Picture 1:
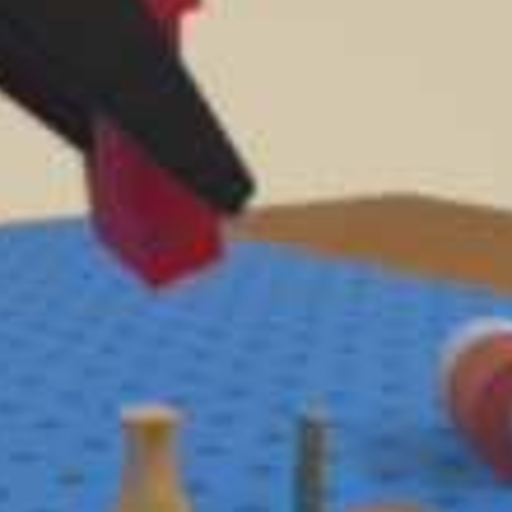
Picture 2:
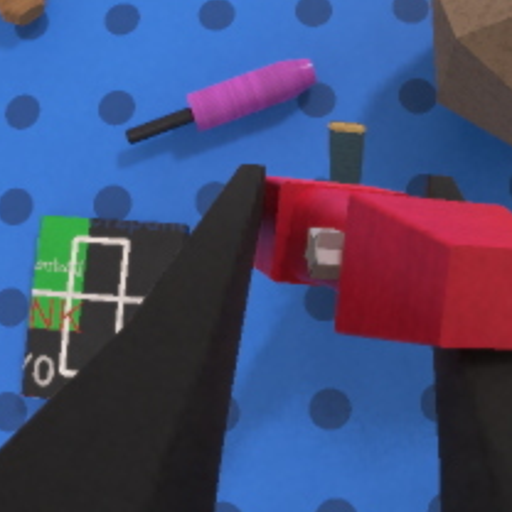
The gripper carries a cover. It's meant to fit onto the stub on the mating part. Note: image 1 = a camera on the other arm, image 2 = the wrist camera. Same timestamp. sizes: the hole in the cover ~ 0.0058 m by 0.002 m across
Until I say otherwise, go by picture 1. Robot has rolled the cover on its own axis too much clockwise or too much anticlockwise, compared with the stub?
anticlockwise
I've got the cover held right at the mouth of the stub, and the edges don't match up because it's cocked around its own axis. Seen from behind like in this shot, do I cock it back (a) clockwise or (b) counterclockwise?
a
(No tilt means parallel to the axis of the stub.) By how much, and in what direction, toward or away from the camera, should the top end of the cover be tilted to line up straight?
27° away from the camera
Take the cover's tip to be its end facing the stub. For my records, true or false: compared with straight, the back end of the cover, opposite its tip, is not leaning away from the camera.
True
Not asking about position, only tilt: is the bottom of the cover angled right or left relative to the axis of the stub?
right
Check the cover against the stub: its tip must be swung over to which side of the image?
Left
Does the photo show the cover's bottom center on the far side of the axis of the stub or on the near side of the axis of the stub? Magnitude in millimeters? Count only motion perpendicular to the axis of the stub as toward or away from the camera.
9 mm to the near side
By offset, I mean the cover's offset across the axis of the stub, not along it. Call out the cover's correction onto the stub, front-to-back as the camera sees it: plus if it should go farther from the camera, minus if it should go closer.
+9 mm
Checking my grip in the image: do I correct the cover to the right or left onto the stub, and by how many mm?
Right, 19 mm
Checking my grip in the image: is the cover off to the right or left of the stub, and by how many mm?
Left, 19 mm
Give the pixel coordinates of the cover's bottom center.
(158, 248)
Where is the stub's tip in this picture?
(310, 411)
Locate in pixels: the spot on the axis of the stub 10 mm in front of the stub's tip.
(313, 334)
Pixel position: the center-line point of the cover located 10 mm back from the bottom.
(149, 178)
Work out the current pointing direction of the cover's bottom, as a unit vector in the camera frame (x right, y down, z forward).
[0.11, 0.72, 0.69]
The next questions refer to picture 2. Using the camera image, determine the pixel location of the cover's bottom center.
(311, 225)
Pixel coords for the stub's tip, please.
(347, 125)
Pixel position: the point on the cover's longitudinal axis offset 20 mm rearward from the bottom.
(370, 248)
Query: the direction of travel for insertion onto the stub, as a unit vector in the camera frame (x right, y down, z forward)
[-0.05, 0.36, 0.93]
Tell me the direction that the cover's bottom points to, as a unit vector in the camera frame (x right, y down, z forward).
[-0.35, -0.01, 0.94]
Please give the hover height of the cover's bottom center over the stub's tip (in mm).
22
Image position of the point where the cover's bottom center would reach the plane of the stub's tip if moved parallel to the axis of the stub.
(315, 265)
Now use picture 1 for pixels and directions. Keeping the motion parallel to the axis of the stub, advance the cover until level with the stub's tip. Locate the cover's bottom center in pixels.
(156, 426)
